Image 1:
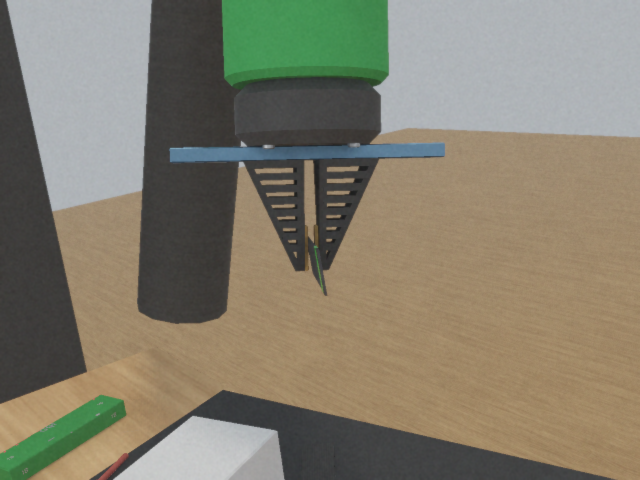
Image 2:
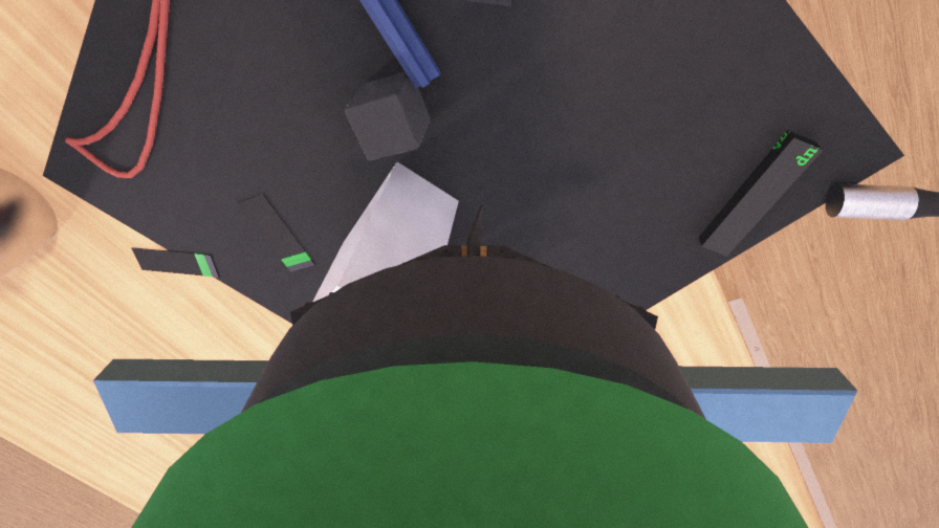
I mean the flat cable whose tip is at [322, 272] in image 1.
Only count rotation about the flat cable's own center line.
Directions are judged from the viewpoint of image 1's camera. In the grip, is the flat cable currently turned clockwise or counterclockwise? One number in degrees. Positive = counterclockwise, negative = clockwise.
9.1
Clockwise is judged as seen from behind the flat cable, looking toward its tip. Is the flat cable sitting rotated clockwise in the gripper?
Yes
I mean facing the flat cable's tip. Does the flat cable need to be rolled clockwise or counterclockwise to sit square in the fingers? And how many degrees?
Clockwise, 9.1°
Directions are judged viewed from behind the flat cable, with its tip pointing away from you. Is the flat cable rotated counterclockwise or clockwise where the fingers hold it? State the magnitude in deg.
Clockwise, 9.1°
